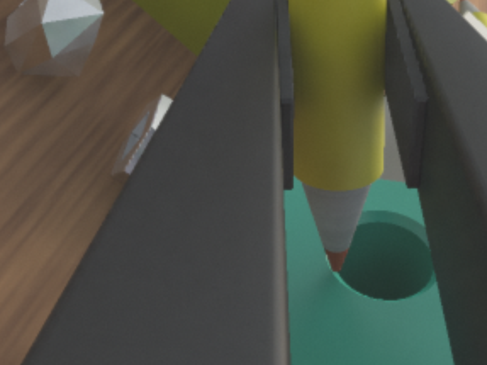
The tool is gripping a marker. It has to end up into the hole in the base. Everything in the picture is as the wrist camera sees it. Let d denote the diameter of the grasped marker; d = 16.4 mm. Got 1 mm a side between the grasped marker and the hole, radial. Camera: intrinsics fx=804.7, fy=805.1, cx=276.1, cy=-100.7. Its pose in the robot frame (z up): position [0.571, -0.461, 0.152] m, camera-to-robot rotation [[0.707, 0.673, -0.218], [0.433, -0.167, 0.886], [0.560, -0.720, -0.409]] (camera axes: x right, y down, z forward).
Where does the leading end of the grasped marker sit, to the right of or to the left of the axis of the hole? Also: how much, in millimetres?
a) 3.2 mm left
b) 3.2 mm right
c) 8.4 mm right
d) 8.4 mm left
d

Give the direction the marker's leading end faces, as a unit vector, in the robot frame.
[0.62, 0.03, -0.78]

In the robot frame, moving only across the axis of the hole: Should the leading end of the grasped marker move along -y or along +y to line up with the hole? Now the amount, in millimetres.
7.5 mm +y

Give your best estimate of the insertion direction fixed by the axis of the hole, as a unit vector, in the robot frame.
[0.54, 0.17, -0.82]

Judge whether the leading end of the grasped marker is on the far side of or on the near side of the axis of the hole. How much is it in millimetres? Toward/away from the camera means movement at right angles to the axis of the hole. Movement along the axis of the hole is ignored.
5.2 mm to the near side

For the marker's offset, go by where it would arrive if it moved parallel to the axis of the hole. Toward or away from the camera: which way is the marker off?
Toward the camera

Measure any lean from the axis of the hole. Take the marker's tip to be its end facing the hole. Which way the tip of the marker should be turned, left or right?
It should be turned to the left.

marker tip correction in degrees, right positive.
-2

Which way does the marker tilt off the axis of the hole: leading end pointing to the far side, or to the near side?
Near side

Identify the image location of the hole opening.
(383, 252)

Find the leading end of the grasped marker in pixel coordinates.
(336, 269)

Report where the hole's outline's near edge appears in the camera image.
(382, 293)

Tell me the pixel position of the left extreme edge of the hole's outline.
(333, 247)

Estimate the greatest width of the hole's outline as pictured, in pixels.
102

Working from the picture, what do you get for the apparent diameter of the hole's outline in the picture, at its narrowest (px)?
76

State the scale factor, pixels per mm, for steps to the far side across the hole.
4.2

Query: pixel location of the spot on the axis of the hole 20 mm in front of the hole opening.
(389, 165)

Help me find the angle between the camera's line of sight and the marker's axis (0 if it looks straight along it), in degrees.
53

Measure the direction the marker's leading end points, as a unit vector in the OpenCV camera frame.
[0.01, 0.98, 0.21]

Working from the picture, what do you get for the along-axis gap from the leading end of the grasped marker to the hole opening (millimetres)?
0.3

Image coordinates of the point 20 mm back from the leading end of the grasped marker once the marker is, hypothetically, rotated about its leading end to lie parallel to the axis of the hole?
(339, 179)

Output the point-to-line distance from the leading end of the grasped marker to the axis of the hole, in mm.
9.9
